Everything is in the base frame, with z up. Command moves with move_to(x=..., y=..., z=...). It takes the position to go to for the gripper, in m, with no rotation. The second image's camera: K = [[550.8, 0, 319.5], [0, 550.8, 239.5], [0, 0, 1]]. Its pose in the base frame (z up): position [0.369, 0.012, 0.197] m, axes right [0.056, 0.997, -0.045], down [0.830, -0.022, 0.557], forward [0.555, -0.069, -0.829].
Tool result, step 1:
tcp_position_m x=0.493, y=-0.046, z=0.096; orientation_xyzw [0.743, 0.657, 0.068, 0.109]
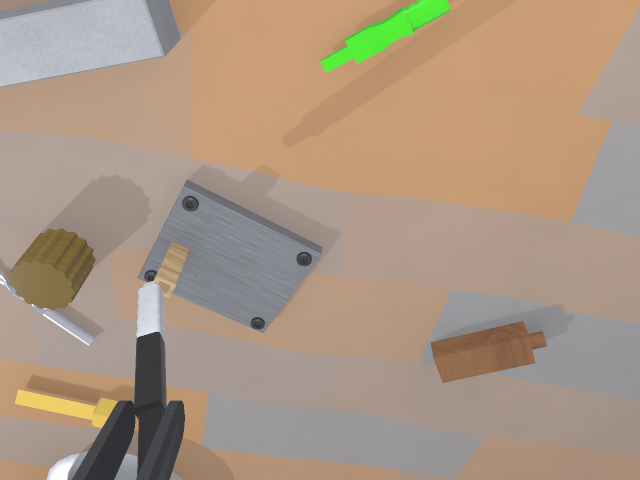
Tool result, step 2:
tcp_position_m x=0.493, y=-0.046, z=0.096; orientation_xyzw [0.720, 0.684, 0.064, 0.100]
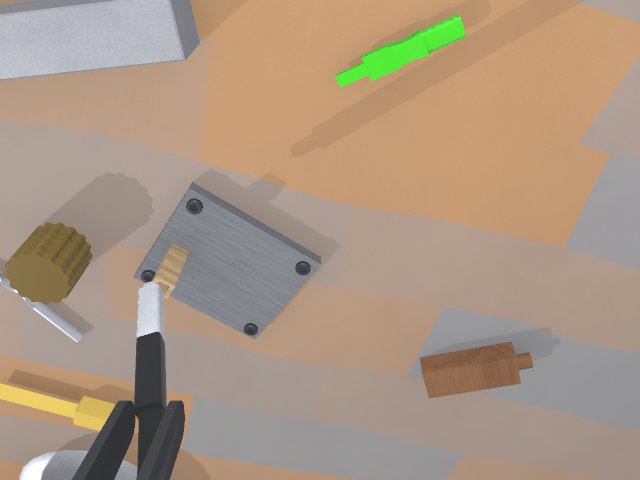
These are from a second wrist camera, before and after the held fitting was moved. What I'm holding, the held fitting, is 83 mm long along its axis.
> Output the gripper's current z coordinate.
0.096

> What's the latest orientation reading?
[0.720, 0.684, 0.064, 0.100]
